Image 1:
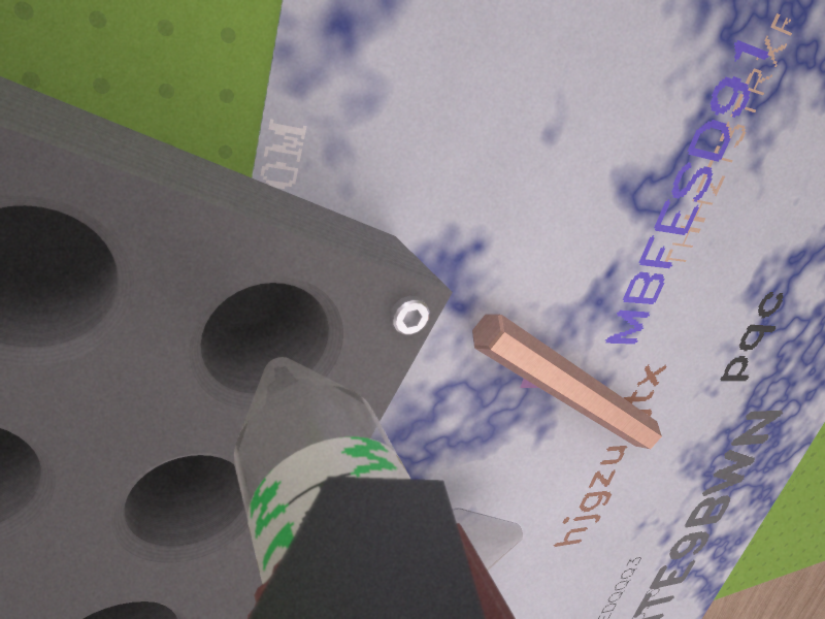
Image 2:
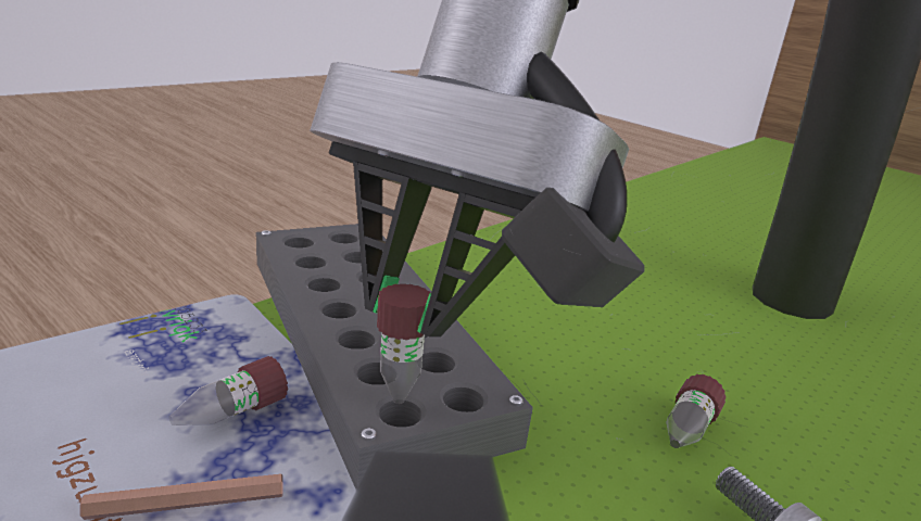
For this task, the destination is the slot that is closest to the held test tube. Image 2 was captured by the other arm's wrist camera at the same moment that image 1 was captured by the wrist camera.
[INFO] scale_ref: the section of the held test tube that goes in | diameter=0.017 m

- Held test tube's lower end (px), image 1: (279, 370)
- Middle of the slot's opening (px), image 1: (270, 346)
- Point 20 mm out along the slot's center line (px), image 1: (309, 435)
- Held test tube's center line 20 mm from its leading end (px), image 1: (319, 472)
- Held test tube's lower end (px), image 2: (398, 401)
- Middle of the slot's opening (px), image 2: (400, 410)
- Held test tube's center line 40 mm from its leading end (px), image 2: (404, 316)
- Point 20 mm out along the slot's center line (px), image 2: (403, 370)
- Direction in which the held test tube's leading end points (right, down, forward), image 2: [-0.09, 0.92, 0.38]
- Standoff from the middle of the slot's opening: 4.3 mm
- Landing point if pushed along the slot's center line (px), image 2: (398, 409)
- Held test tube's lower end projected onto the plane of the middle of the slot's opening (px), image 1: (272, 353)
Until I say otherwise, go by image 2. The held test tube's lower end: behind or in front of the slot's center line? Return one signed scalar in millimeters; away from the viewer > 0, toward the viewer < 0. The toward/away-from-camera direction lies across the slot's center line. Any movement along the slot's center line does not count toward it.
0.6
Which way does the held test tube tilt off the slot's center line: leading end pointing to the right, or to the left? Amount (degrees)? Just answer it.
Right, 1 deg
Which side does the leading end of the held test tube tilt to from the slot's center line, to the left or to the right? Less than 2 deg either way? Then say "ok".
ok
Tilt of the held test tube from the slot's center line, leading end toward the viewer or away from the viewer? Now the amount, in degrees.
Toward, 2 deg
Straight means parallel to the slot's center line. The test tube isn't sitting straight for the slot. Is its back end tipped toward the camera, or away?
Away
